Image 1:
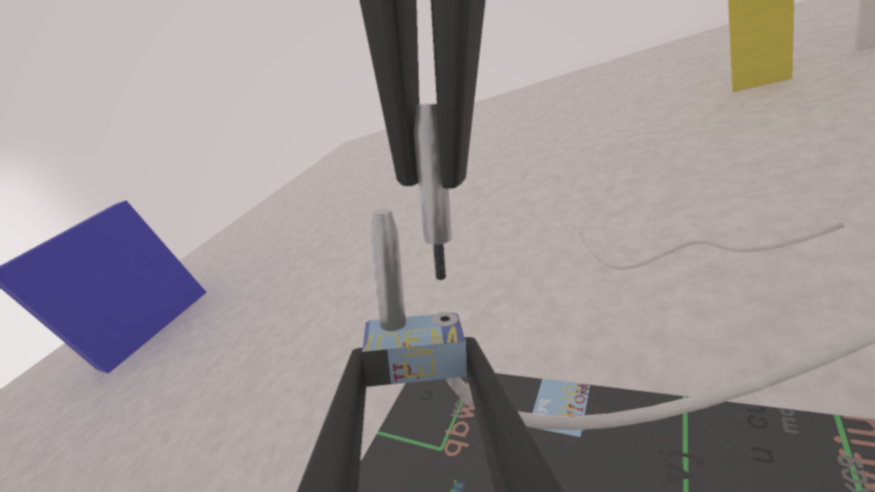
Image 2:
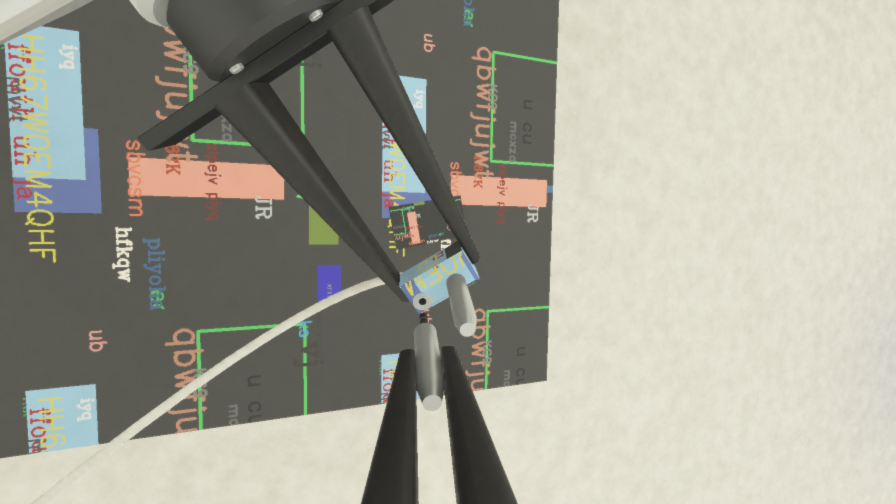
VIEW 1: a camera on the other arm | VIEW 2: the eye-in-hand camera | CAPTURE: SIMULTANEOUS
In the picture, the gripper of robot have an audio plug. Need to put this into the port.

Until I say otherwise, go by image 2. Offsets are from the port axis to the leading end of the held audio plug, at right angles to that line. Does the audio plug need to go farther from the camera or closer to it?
Farther from the camera, by 2 mm.
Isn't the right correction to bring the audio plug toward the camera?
No
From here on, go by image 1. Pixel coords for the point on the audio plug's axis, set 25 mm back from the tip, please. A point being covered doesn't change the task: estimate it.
(435, 205)
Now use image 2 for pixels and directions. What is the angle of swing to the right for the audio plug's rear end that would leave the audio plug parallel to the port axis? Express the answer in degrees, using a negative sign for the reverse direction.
-1
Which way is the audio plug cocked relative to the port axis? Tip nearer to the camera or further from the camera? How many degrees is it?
1° further
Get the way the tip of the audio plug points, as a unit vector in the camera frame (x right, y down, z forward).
[-0.11, -0.33, 0.94]
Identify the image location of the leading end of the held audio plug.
(423, 315)
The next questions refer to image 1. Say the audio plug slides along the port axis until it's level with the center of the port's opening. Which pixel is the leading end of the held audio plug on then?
(443, 321)
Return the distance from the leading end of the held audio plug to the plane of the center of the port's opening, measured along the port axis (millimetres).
17
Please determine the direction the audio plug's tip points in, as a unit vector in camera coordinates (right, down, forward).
[0.07, 0.92, 0.38]
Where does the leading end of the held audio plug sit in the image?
(441, 278)
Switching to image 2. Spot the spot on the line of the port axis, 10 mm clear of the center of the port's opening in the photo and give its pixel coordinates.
(423, 312)
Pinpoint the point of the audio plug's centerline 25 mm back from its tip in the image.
(426, 348)
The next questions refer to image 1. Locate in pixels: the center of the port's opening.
(444, 318)
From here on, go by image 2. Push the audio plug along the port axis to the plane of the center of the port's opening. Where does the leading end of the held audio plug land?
(422, 297)
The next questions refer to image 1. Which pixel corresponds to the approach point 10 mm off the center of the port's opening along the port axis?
(443, 293)
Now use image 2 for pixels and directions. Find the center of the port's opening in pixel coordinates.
(422, 301)
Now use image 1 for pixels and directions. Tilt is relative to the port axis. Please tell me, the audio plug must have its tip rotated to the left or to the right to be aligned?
To the left.
